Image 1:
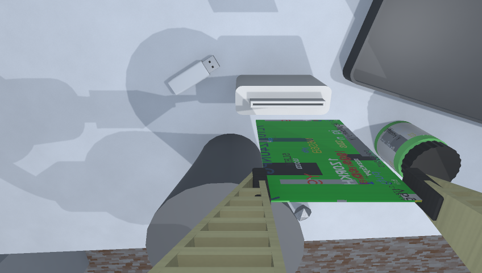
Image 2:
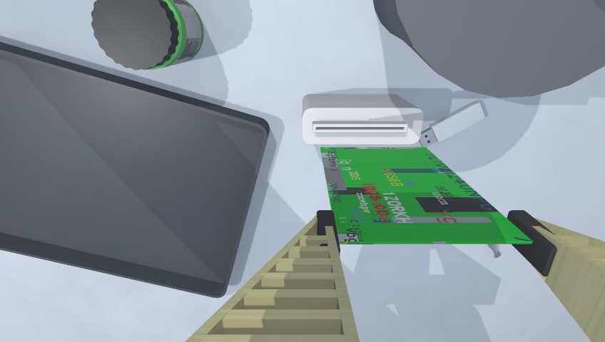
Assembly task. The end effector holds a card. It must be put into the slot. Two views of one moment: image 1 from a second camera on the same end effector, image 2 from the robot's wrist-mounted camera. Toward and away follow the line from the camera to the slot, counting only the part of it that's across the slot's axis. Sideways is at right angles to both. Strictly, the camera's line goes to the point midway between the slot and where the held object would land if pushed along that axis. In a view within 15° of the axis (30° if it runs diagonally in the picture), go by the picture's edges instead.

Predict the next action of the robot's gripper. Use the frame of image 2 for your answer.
It's lined up and straight, so push it straight in.
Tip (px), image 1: [297, 120]
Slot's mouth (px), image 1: [287, 104]
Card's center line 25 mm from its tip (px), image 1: [306, 135]
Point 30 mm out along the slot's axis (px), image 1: [295, 116]
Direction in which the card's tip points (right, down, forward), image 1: [0.00, -0.40, 0.92]
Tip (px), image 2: [372, 147]
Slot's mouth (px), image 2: [360, 128]
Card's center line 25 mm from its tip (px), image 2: [384, 165]
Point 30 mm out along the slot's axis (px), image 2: [369, 143]
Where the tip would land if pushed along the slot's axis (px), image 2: [360, 128]
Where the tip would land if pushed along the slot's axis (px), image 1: [287, 104]
